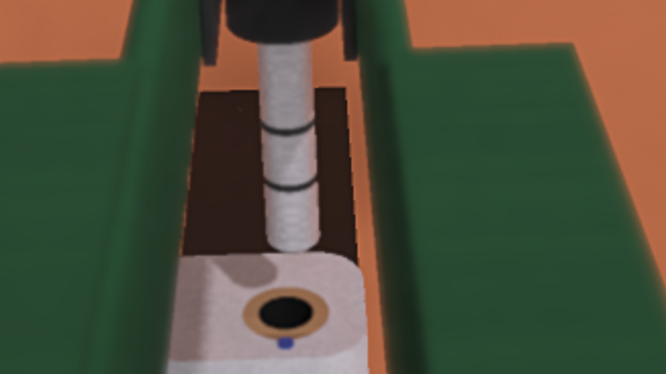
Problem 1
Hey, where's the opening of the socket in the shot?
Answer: (285, 313)
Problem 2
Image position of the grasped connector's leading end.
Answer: (293, 243)
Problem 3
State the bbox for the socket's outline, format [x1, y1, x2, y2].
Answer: [258, 296, 313, 330]
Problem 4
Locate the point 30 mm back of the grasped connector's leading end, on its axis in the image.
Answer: (282, 19)
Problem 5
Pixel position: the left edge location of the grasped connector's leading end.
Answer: (275, 244)
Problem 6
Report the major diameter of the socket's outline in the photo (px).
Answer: 56 px
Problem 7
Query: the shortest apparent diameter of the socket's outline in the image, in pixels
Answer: 34 px
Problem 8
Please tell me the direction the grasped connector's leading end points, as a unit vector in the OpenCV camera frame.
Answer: [0.05, 0.94, 0.33]
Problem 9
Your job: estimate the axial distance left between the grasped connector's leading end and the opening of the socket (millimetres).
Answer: 10.7 mm
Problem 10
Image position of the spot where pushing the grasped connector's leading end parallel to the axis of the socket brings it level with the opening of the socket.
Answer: (297, 317)
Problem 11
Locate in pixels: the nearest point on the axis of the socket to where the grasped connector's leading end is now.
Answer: (282, 238)
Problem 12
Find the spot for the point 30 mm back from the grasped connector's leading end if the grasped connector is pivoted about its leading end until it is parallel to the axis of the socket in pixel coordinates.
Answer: (282, 19)
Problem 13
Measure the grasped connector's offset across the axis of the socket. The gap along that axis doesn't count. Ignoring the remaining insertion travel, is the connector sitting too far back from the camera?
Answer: No.
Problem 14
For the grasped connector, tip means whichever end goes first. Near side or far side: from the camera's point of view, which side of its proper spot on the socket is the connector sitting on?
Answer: Near side
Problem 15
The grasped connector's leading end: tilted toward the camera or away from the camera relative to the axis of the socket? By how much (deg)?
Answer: 0°
